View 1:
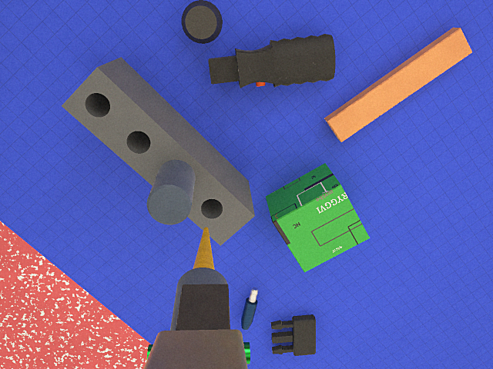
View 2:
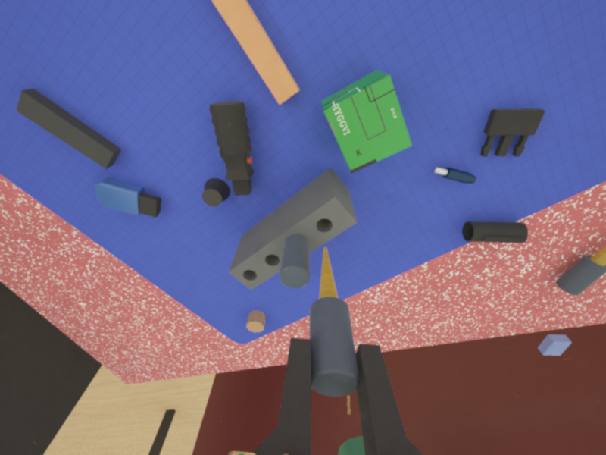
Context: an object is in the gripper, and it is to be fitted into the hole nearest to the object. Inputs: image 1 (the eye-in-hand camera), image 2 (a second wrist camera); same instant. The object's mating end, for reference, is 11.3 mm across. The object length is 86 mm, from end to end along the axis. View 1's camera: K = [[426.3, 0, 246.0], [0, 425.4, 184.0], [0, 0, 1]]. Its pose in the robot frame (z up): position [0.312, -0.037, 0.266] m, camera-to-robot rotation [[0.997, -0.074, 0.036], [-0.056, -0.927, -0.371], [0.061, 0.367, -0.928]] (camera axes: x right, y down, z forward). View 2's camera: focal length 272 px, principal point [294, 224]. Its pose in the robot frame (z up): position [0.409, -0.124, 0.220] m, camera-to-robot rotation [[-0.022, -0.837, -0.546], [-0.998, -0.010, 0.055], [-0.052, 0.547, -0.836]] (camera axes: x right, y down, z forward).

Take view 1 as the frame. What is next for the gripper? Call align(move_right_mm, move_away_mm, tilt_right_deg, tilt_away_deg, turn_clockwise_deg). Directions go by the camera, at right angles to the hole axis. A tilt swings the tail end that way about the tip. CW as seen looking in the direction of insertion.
align(2.5, -0.2, 0, 0, 0)
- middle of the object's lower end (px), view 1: [206, 229]
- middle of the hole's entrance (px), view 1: [211, 208]
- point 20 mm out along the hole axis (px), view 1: [211, 225]
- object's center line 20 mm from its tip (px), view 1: [204, 249]
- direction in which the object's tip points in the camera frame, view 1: [-0.06, -0.37, 0.93]
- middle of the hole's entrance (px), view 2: [324, 225]
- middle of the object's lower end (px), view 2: [325, 248]
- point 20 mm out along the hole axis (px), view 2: [325, 242]
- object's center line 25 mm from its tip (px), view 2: [327, 275]
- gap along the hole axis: 24 mm
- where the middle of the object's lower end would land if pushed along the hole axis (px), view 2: [323, 228]
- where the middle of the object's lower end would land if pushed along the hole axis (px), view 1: [207, 208]
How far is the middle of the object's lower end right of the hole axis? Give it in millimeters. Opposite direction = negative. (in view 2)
0
